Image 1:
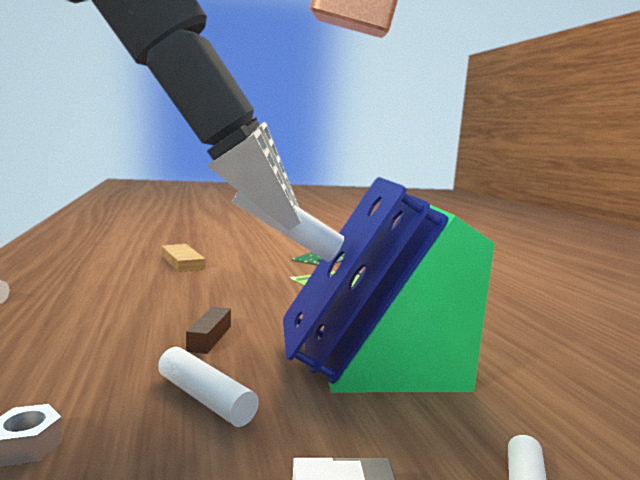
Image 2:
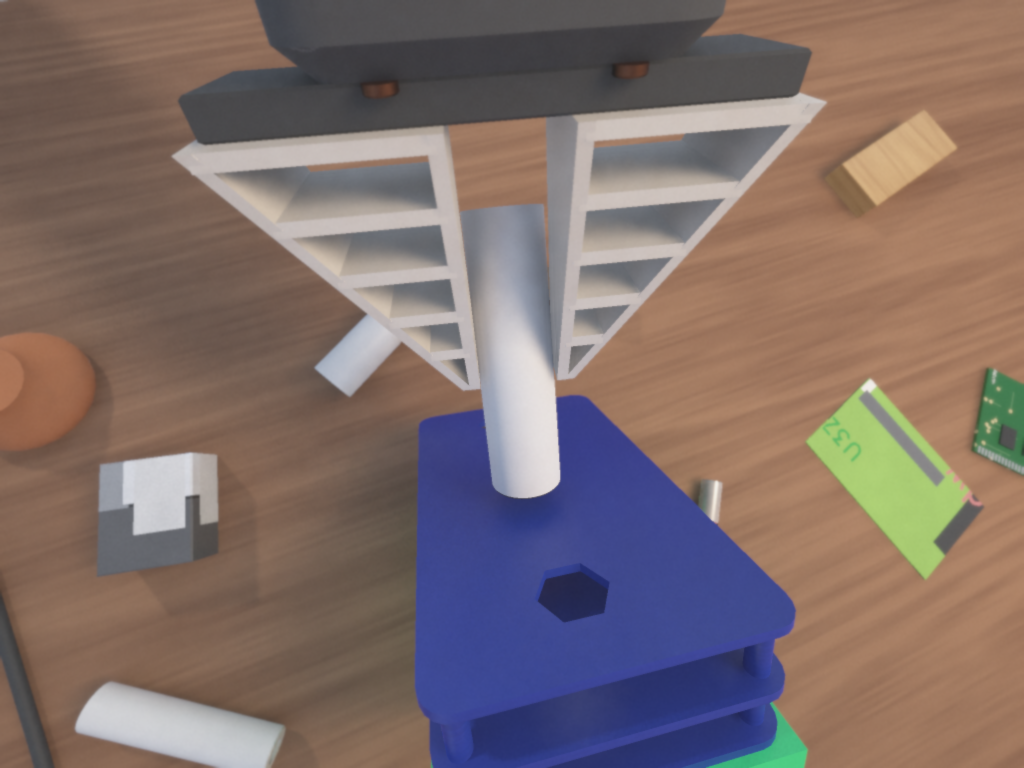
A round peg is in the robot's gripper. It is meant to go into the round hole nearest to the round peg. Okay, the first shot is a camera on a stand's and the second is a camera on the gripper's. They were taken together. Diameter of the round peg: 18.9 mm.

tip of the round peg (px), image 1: (335, 249)
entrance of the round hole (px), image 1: (335, 264)
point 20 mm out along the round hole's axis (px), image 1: (309, 247)
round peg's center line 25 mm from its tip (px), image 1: (302, 228)
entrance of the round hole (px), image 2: (525, 480)
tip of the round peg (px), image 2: (526, 478)
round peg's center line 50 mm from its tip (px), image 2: (509, 297)
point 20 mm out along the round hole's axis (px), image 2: (520, 419)
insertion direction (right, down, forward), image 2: [0.09, 0.94, 0.33]
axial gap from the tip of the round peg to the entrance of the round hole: 5.9 mm
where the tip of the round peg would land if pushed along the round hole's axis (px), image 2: (527, 496)
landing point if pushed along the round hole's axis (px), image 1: (343, 253)
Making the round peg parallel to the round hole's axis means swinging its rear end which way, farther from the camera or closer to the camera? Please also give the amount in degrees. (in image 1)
0.0°
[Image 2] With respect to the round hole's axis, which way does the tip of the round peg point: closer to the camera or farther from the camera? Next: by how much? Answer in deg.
0.0°
